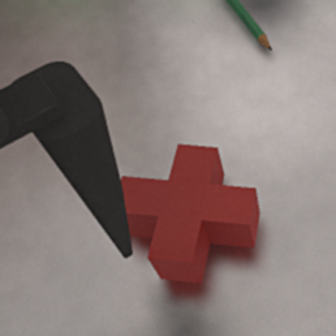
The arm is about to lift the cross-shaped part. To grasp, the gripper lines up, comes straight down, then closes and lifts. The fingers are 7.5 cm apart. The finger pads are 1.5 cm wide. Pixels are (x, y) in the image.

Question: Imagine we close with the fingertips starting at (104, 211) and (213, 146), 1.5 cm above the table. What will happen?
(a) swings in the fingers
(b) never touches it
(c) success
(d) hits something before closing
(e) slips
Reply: e
